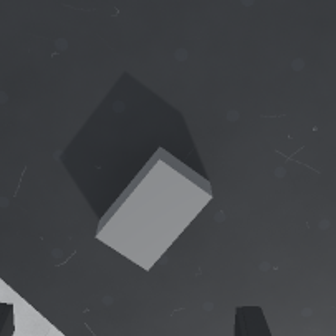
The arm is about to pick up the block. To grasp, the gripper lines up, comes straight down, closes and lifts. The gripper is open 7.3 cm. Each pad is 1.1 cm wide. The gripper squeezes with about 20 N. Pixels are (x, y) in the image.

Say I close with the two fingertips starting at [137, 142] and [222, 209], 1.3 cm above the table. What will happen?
It's held firmly, and lifts cleanly.
